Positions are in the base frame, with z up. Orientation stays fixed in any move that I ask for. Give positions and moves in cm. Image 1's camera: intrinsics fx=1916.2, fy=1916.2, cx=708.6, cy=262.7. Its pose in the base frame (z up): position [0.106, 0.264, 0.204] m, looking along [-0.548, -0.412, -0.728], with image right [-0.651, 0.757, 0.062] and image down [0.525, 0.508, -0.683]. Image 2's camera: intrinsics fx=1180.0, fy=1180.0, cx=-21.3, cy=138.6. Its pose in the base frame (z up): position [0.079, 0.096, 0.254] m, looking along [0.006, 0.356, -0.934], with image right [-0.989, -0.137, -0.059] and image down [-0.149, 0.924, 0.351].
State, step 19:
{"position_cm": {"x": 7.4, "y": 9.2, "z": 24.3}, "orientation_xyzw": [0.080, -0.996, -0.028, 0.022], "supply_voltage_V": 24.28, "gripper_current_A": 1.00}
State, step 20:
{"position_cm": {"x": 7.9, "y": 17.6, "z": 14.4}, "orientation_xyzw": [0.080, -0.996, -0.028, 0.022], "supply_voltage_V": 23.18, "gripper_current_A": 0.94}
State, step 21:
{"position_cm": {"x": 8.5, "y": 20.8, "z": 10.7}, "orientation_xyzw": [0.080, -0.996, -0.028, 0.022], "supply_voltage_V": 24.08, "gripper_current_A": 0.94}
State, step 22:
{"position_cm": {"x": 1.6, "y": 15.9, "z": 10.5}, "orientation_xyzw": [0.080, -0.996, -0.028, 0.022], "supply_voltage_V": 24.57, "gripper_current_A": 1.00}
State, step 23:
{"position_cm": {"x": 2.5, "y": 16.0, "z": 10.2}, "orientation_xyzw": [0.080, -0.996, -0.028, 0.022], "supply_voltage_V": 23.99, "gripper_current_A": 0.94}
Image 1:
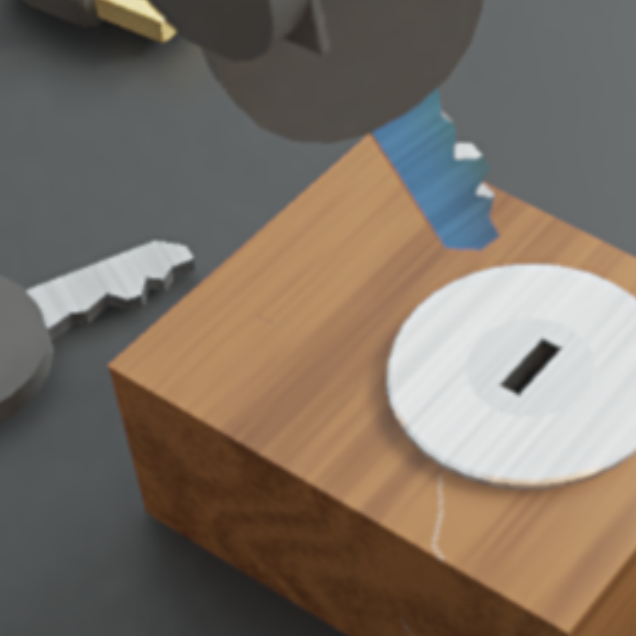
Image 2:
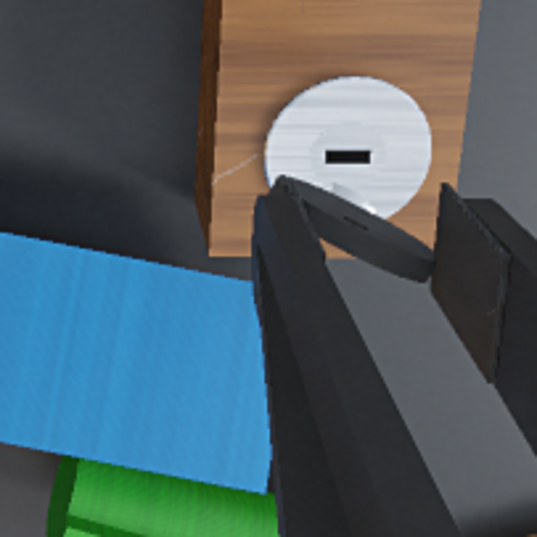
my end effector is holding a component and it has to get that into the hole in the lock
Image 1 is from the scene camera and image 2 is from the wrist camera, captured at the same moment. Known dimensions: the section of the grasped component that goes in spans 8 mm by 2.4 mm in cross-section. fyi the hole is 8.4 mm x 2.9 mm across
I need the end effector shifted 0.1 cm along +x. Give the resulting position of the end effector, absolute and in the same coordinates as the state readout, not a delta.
{"x": 2.6, "y": 16.0, "z": 10.2}

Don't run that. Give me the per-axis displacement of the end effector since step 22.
{"x": 0.9, "y": 0.1, "z": -0.3}
